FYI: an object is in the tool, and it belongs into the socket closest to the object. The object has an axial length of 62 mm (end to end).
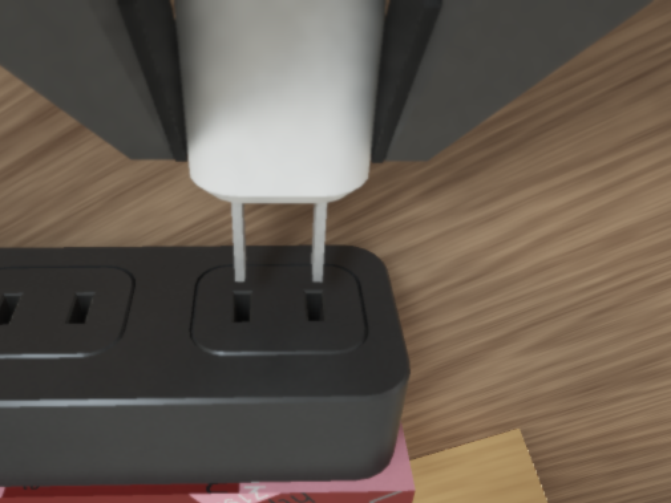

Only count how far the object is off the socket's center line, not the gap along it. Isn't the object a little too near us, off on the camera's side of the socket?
No

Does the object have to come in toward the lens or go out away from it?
in

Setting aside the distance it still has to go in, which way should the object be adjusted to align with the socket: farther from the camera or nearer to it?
Nearer
